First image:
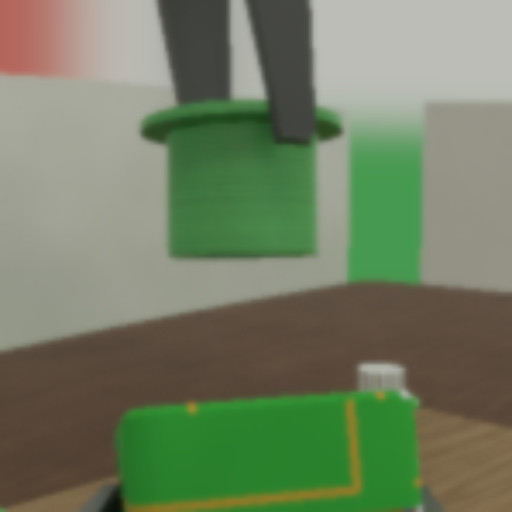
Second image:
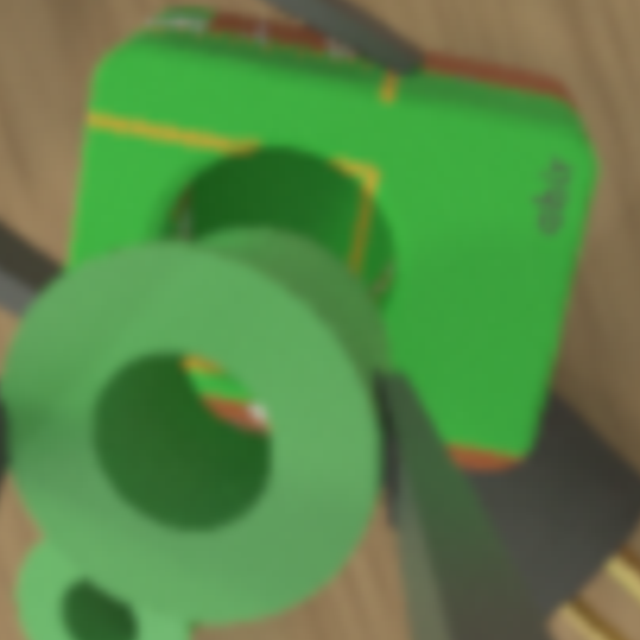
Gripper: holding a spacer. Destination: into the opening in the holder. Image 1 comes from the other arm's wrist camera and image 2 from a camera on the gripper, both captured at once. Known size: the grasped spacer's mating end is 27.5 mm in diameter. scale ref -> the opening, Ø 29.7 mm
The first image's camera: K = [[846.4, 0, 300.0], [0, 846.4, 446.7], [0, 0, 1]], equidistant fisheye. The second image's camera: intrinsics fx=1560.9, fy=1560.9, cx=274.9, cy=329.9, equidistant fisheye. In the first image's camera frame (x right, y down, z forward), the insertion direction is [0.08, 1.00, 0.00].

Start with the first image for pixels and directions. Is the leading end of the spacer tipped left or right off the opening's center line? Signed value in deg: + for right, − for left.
-4

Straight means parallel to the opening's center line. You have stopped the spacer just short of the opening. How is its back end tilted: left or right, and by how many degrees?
Right, 4°
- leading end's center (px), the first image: (243, 255)
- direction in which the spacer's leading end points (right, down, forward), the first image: [0.01, 0.98, 0.18]
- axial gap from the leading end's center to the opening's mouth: 28 mm
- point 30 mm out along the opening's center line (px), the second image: (243, 352)
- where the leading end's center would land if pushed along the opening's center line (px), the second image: (290, 274)
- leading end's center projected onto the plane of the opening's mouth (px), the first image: (255, 409)

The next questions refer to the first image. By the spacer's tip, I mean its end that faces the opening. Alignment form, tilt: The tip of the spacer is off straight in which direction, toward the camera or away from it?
The tip is off straight by 11° away from the camera.

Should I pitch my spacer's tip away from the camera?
No.
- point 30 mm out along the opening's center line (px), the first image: (241, 242)
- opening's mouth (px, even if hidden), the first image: (254, 408)
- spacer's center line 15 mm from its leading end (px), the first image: (242, 174)

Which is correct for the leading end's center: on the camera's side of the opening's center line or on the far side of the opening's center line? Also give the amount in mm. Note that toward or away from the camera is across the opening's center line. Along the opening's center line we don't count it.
2 mm to the far side
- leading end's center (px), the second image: (264, 354)
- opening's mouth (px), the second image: (274, 267)
